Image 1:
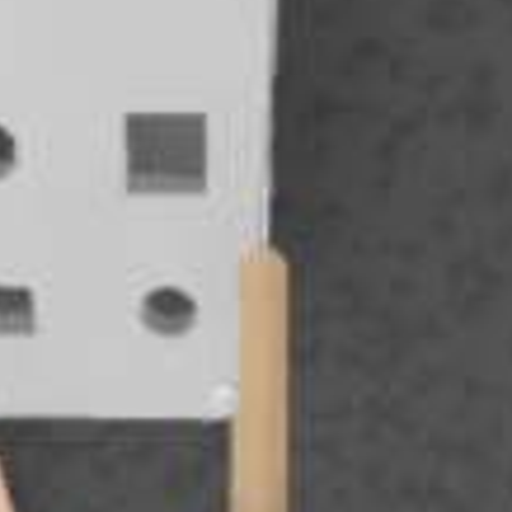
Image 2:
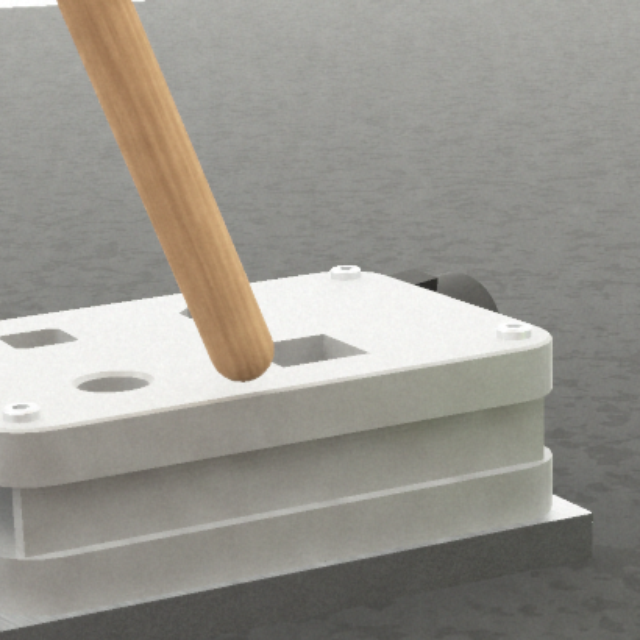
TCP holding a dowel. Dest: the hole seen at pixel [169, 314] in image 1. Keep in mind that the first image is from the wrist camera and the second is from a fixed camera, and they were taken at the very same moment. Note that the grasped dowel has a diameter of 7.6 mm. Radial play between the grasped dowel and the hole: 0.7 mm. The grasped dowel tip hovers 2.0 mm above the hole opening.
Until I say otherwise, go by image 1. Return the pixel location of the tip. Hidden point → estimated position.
(262, 254)

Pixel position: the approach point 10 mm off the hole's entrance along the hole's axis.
(165, 347)

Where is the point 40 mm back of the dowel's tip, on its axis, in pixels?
(259, 481)

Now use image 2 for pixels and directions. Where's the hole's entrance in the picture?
(112, 381)

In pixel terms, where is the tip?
(253, 376)

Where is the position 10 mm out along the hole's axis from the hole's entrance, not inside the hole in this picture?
(108, 301)

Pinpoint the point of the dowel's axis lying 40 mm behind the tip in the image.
(122, 67)

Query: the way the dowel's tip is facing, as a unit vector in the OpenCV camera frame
[0.40, 0.85, 0.34]

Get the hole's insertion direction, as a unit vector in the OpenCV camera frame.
[0.07, 0.96, 0.26]

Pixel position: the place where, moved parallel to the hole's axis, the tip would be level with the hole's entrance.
(253, 393)

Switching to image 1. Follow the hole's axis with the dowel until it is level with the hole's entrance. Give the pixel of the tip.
(262, 248)

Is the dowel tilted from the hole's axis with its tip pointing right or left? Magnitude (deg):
0°

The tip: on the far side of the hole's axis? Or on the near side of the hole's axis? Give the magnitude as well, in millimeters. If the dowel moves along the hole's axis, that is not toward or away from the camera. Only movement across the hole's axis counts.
near side, 12 mm

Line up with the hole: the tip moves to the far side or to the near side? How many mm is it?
far side, 12 mm

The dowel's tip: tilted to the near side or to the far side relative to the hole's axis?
near side

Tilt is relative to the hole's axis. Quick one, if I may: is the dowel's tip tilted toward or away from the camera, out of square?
Toward

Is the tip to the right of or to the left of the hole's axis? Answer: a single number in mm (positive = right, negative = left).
14

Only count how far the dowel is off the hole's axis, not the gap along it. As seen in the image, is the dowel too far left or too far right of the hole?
Too far right
